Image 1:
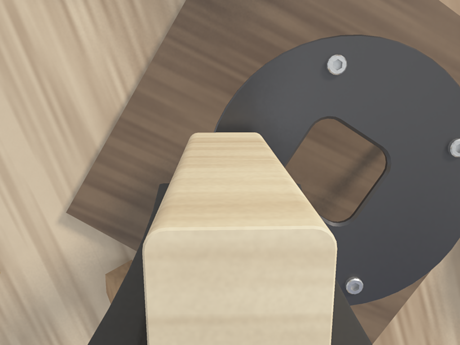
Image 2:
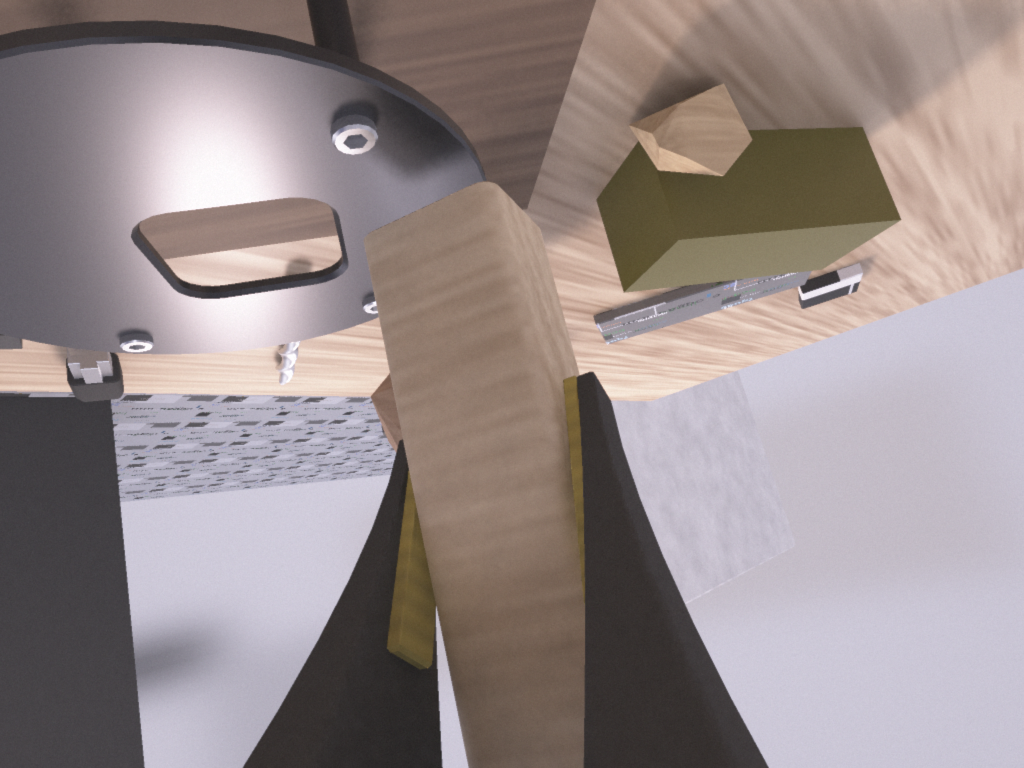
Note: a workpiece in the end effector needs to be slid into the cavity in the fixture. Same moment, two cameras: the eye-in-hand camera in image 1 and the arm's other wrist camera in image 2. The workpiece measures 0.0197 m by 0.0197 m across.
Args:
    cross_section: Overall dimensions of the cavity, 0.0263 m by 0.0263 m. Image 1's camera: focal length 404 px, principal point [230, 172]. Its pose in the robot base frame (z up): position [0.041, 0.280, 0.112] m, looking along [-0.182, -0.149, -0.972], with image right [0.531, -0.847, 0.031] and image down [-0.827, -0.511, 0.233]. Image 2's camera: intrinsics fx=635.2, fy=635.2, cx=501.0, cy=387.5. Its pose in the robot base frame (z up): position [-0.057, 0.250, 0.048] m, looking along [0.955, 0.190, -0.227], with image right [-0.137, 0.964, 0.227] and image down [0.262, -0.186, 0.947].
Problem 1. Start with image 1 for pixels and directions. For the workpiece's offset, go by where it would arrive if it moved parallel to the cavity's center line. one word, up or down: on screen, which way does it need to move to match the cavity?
down
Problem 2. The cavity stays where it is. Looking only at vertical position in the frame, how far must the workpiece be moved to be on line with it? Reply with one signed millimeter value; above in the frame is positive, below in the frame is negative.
-3.6 mm
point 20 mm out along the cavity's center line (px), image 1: [357, 192]
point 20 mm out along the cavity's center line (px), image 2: [271, 376]
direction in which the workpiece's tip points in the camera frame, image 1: [-0.03, -0.23, 0.97]
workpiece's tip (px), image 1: [226, 168]
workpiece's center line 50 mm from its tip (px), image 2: [544, 606]
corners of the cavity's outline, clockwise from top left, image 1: [323, 111], [396, 159], [344, 230], [272, 187]
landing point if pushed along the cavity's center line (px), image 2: [442, 178]
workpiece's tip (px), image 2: [456, 234]
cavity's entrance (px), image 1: [334, 173]
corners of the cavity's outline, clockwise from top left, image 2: [122, 221], [328, 195], [347, 277], [190, 301]
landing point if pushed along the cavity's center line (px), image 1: [225, 161]
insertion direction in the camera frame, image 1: [-0.03, -0.23, 0.97]
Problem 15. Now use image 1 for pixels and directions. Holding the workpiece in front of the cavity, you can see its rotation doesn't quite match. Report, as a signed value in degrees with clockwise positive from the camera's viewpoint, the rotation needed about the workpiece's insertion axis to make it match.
+32 degrees
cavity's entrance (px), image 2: [252, 254]
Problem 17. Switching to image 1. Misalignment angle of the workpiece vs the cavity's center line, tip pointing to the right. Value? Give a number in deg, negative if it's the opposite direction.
0
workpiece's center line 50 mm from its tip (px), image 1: [233, 244]
